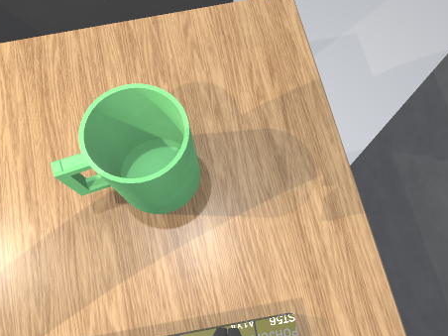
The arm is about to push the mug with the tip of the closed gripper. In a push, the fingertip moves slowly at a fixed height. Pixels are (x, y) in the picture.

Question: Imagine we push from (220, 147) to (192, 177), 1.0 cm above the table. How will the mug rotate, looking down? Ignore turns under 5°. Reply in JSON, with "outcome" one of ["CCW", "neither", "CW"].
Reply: {"outcome": "CW"}
